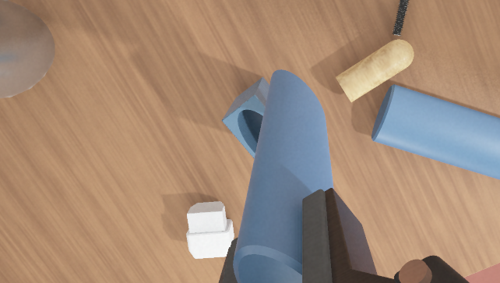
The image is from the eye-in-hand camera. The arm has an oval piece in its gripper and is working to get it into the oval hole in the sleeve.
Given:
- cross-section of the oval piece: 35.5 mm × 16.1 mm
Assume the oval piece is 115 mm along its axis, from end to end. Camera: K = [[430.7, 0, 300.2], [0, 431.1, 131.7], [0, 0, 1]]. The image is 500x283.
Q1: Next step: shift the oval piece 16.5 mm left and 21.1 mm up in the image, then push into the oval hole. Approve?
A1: No. That move goes the wrong way. Swing the oval piece's rear end 9.1 deg up in the image, pivoting on its tip. Roll it 2.1 deg counterclockwise, as seen from its rear end. Move the oval piece 16.5 mm left and 21.1 mm down in the image. Then push it straight in.
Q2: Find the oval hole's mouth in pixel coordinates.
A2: (264, 139)
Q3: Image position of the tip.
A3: (298, 101)
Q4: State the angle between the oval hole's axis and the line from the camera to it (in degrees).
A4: 18.0 deg
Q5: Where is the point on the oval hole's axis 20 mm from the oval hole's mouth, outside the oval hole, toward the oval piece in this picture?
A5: (261, 153)
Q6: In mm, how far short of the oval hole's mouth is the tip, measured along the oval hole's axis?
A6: 10.4 mm
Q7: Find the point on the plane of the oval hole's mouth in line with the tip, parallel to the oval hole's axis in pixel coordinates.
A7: (298, 96)
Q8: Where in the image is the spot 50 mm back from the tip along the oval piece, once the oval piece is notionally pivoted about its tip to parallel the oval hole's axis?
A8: (300, 133)
